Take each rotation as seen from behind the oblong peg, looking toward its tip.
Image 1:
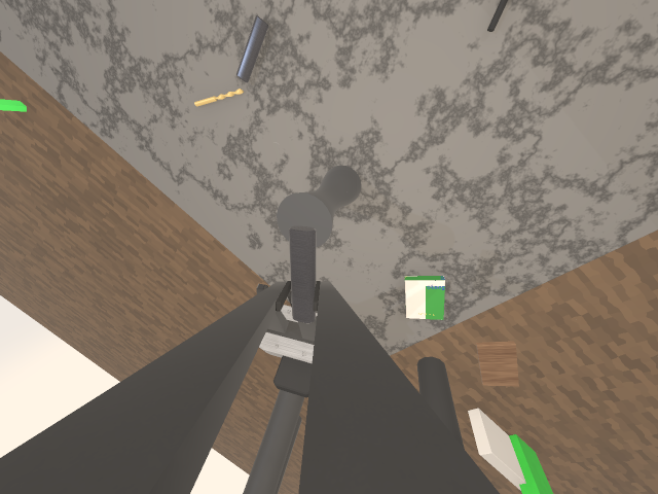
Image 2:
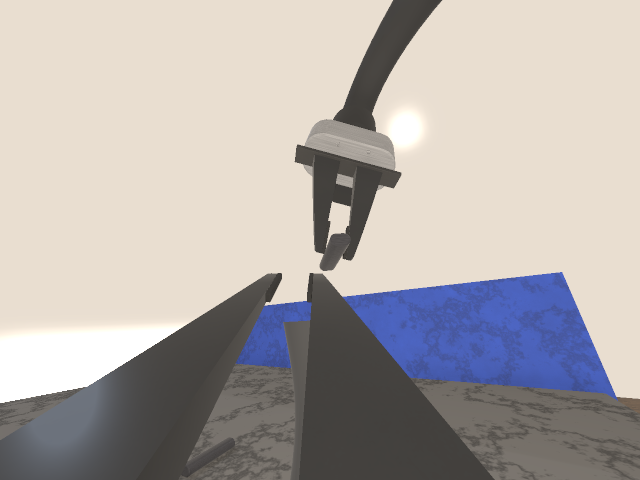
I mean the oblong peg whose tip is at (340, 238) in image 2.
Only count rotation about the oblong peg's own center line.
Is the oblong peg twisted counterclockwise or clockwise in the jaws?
clockwise
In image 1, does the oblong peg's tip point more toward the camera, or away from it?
away
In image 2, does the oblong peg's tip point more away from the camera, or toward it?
toward
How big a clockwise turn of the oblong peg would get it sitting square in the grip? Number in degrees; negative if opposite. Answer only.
-19
